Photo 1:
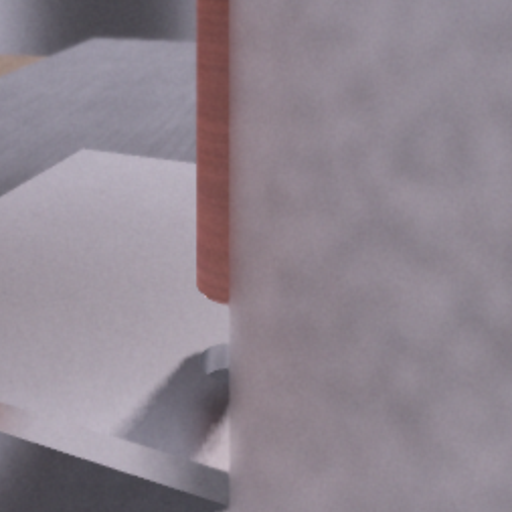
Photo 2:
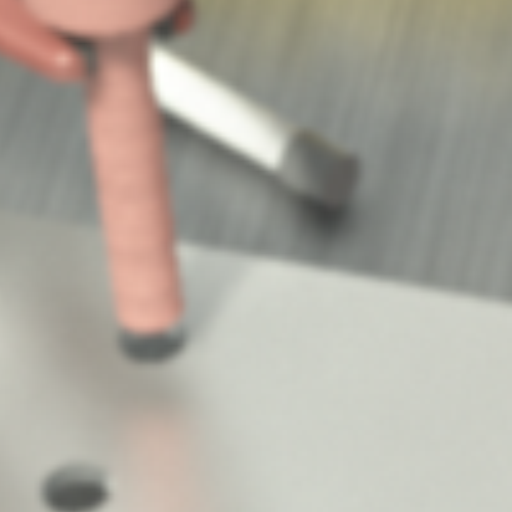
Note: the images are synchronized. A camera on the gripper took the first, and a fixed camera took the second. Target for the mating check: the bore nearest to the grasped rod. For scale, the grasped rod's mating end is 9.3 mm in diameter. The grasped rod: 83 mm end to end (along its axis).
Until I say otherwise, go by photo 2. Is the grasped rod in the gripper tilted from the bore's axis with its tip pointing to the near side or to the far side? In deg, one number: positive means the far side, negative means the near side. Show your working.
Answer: Tip at (151, 311)
50 mm back along its center line: (112, 27)
If it were straight, that would be at (115, 26)
The difference has a component of 1.1 px to the near side
At about 4.9 px/mm, that's 1.1 / 4.9 = 0.2 mm
Its rear end leans asin(0.2 / 50) = 0° that way
=> 0
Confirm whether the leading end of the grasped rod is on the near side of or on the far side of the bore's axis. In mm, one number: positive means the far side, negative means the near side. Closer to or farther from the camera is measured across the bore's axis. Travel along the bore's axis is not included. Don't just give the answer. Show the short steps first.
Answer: Photo 2: tip at (151, 311), bore at (152, 339)
Photo 1: tip at (230, 291), bore at (236, 362)
Let g be the gap along the axis, d the offset away from photo 2's camera, and s the offset to the right in photo 2
s ≈ 0.3 mm
In photo 2 it looks 3.9 mm out along the axis: 0.72 g + 0.69 d = 3.9
In photo 1 it looks 8.4 mm out along the axis: 0.87 g - 0.48 d - 0.08 s = 8.4
Solving: g = 8.1 mm, d = -2.8 mm
=> -2.8
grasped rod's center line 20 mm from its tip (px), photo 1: (230, 144)
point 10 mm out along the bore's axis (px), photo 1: (236, 287)
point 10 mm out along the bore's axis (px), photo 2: (146, 288)
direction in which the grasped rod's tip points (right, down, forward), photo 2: [0.04, 0.69, 0.73]
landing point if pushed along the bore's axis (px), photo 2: (156, 353)
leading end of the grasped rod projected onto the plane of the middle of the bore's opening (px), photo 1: (231, 351)
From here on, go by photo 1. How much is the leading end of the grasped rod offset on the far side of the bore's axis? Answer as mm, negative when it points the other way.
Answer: 2.7
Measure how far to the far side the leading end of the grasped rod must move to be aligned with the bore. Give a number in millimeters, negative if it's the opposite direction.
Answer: -2.7
